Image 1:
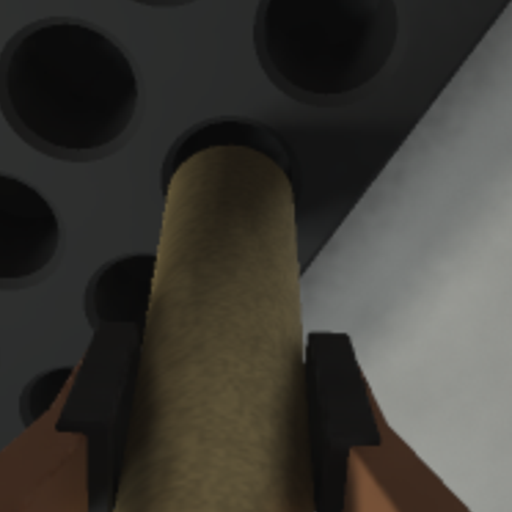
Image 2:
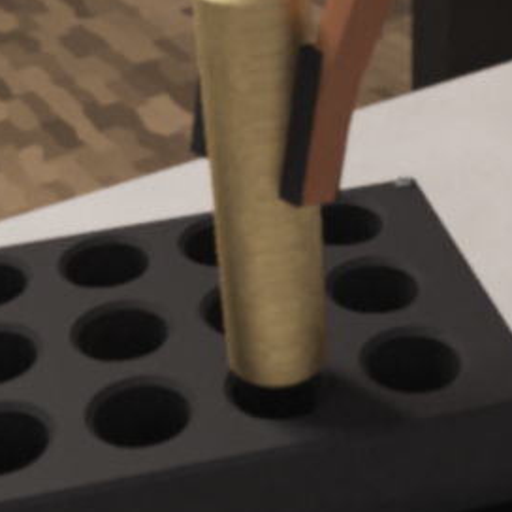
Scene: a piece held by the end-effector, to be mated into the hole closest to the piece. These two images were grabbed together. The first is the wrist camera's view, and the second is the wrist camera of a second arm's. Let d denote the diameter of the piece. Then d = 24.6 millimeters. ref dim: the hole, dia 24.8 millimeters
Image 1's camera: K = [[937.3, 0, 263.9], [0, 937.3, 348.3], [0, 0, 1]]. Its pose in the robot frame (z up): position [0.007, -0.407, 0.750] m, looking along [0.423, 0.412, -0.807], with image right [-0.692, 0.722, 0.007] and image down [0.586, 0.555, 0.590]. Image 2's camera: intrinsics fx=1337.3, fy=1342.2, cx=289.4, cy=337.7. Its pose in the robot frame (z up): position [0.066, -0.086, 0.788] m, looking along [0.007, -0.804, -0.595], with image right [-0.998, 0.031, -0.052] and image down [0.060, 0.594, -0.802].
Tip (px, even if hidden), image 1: (230, 201)
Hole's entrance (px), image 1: (231, 183)
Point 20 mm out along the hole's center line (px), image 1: (229, 231)
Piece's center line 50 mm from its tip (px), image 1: (223, 353)
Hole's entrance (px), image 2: (279, 384)
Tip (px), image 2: (277, 359)
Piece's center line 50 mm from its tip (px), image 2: (265, 185)
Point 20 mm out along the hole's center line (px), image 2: (274, 320)
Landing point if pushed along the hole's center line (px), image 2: (279, 384)
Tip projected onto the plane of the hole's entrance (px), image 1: (231, 183)
